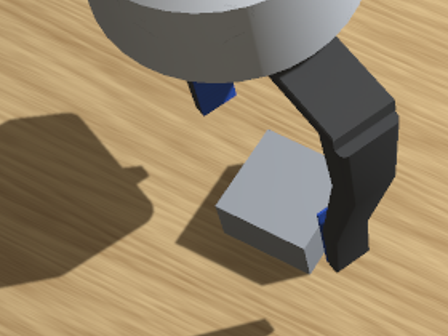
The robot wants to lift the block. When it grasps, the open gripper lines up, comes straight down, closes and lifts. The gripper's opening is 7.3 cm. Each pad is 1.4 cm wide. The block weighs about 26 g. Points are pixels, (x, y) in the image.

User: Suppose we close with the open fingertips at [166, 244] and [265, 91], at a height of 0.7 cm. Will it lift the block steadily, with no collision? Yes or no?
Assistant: No
